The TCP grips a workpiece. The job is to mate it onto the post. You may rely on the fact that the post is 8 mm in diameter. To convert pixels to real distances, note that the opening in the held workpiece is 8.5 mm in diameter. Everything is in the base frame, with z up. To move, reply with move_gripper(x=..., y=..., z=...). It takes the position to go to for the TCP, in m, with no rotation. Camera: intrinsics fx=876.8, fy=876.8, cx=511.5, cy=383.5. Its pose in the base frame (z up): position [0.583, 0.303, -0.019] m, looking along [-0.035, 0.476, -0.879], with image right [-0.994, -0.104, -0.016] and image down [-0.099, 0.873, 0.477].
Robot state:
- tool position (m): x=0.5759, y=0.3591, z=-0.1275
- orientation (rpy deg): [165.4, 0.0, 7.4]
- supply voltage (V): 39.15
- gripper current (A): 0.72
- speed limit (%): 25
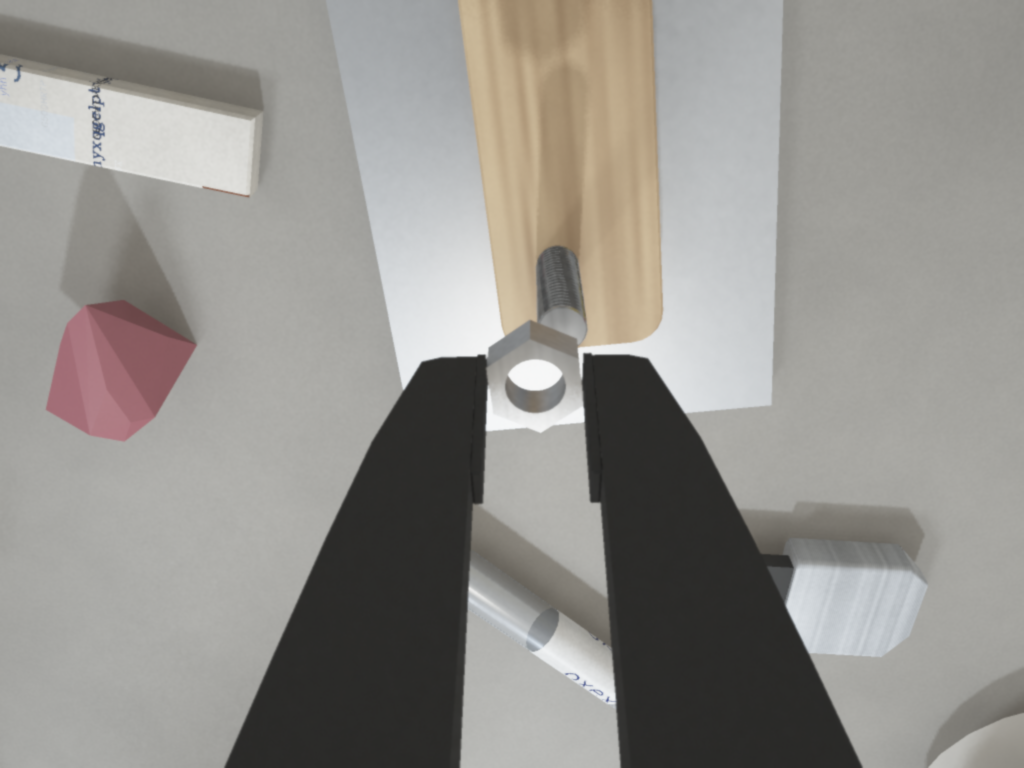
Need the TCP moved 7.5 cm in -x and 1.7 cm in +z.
move_gripper(x=0.5009, y=0.3591, z=-0.1105)
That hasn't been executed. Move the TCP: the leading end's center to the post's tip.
move_gripper(x=0.5717, y=0.3577, z=-0.1375)
